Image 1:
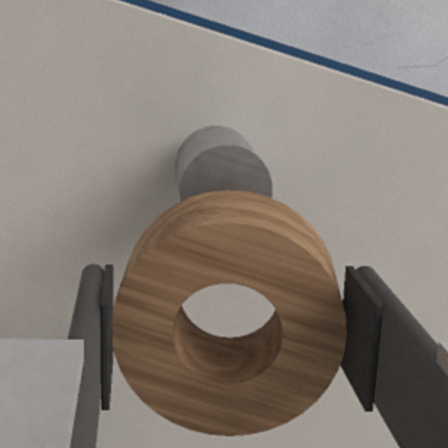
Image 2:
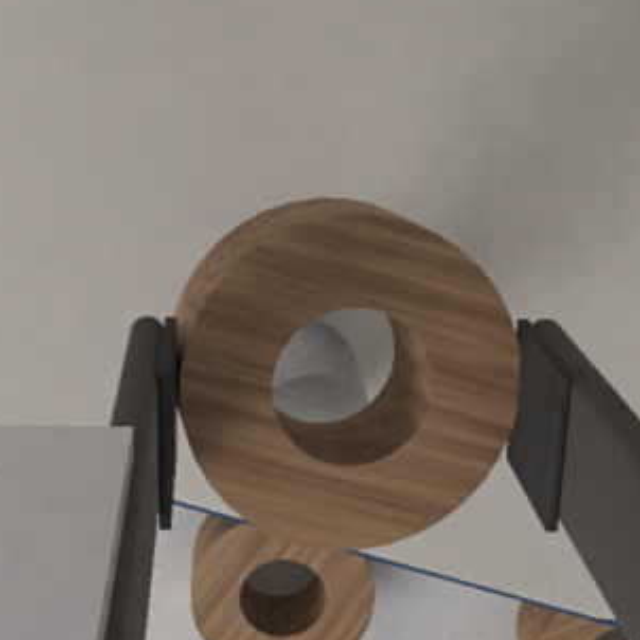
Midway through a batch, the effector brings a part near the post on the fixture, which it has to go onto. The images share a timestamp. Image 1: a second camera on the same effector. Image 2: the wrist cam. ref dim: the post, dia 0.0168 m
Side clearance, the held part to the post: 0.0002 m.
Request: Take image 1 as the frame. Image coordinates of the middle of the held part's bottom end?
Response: (229, 292)

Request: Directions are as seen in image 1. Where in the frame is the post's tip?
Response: (226, 191)

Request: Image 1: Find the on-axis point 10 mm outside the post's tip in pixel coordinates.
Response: (231, 203)

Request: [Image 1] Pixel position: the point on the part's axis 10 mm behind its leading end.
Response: (228, 315)

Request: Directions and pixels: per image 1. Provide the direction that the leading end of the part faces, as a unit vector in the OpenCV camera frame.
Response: [0.10, -0.40, 0.91]

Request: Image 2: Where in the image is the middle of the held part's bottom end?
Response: (322, 352)

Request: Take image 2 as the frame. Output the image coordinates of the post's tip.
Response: (312, 436)

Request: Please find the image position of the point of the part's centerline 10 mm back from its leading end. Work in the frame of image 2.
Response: (338, 371)

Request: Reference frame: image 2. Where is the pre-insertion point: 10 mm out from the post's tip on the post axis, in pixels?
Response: (318, 464)

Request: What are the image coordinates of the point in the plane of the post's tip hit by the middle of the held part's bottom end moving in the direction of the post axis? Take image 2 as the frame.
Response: (315, 324)

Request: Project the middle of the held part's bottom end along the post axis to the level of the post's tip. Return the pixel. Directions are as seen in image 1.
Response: (223, 272)

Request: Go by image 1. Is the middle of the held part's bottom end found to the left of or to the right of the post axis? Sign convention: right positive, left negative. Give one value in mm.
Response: -0.1

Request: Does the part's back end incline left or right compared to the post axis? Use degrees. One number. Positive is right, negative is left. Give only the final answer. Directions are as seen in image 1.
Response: -6

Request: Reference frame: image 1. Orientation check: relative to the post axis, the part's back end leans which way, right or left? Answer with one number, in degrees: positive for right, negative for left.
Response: -6

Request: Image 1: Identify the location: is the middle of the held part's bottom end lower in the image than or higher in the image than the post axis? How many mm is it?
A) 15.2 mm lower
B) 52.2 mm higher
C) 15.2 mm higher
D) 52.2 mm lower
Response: A

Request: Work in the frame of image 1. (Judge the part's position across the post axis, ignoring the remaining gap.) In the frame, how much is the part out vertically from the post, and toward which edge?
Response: 15.2 mm, toward the bottom edge

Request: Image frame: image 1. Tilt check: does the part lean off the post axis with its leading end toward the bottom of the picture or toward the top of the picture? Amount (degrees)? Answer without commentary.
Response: 5 degrees up

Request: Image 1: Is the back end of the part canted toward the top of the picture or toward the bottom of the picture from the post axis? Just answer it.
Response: Down
